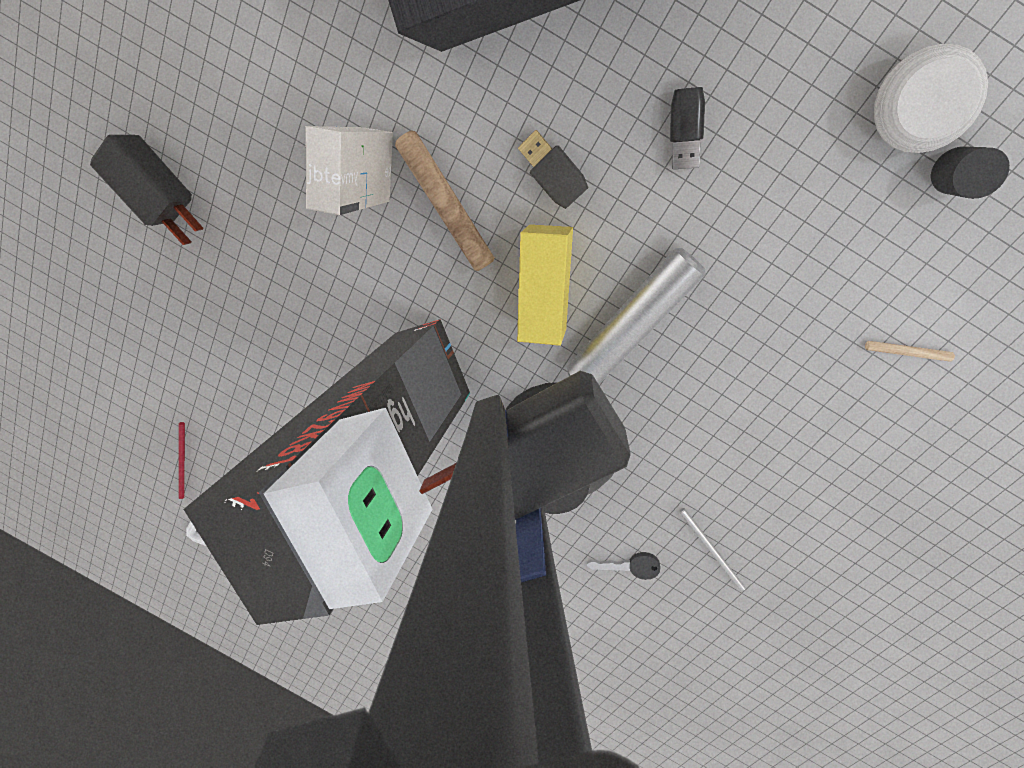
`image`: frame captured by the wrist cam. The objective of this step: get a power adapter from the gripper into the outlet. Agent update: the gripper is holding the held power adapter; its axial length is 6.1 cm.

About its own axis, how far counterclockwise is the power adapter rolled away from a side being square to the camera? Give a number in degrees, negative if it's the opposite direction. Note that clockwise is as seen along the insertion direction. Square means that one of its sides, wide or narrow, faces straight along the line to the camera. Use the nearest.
24
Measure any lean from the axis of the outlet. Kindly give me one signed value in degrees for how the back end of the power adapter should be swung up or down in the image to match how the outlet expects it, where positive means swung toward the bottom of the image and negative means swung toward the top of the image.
+14°
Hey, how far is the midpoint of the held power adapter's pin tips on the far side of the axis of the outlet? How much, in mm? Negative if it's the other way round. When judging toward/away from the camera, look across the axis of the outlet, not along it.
-6
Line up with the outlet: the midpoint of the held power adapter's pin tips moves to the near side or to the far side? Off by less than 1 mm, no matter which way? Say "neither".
Far side
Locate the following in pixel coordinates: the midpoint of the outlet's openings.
[377, 513]
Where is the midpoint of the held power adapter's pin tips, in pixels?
[434, 502]
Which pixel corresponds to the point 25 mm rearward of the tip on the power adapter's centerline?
[501, 468]
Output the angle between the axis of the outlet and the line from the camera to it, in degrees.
57
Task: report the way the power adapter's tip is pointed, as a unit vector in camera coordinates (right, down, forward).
[-0.84, 0.47, 0.27]
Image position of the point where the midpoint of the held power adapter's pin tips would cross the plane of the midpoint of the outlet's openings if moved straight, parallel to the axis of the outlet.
[367, 515]
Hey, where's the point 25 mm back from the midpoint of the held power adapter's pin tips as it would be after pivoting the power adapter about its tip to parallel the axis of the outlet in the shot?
[508, 488]
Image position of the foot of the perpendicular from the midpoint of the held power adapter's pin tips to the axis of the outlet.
[442, 500]
